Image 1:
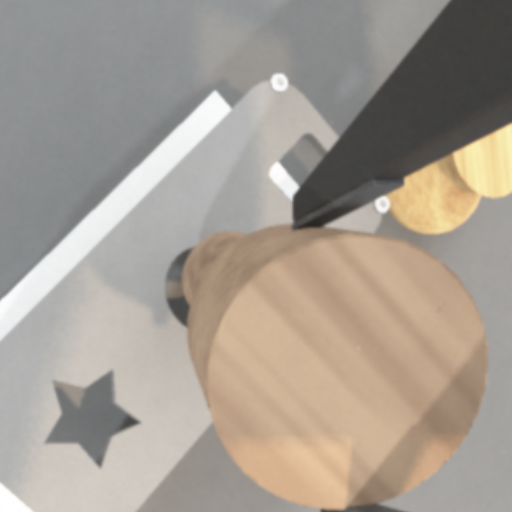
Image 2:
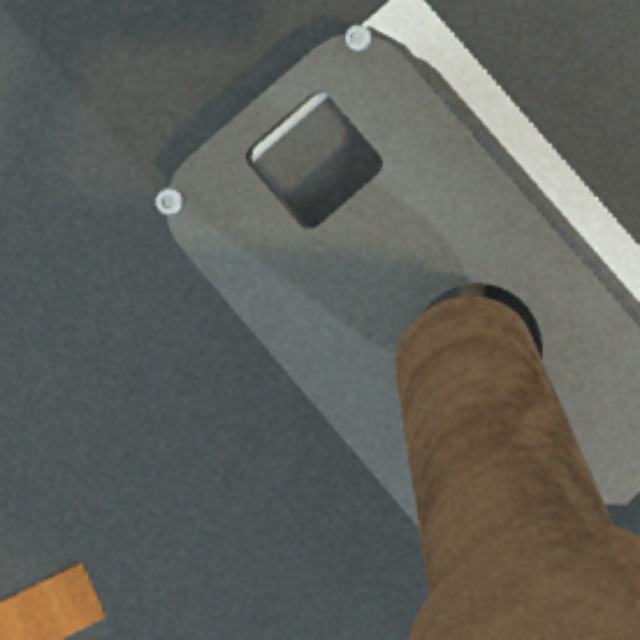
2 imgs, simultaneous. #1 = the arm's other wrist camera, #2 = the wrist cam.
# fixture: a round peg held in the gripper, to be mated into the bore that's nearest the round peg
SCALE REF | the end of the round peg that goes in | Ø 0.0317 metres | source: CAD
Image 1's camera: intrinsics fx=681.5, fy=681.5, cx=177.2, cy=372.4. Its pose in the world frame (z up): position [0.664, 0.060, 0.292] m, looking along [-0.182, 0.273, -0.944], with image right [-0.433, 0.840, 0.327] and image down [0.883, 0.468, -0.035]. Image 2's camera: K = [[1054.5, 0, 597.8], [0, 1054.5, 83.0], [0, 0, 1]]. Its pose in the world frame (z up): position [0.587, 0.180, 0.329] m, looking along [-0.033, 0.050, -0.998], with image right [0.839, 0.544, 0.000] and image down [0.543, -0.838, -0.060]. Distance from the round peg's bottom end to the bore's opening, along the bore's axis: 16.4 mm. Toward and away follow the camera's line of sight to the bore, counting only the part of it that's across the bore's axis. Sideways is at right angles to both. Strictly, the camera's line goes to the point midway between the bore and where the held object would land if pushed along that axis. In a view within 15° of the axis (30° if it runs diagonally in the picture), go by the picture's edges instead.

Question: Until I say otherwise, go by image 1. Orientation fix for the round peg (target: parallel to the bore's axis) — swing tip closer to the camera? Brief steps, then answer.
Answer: Tip at (228, 278)
50 mm back along its center line: (254, 300)
If it were straight, that would be at (303, 247)
The difference has a component of 57.7 px closer to the camera
At about 3.35 px/mm, that's 57.7 / 3.35 = 17.2 mm
Its rear end leans asin(17.2 / 50) = 20° that way, so its tip points farther from the camera
Answer: Yes

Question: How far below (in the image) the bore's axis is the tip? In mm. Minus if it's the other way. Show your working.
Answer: Tip at (228, 278), bore at (207, 289)
Gap along the axis ≈ 16.4 mm
Pushed straight in, it lands at (210, 286)
Its miss has a component of 1.7 px up in the image
Scale that way ≈ 2.81 px/mm
Offset = 1.7 / 2.81 = 0.6 mm
Answer: -0.6

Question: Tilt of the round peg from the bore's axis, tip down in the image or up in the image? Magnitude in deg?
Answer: Up, 9°
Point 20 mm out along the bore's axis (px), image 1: (229, 280)
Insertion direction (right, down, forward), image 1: [-0.33, 0.03, 0.94]
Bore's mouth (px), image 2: (477, 349)
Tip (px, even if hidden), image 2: (464, 356)
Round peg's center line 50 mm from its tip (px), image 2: (501, 483)
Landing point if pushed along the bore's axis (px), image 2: (472, 343)

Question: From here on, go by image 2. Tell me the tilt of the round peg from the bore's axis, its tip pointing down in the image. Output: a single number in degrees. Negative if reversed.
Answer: -16

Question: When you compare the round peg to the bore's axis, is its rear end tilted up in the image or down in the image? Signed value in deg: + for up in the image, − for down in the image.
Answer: -16
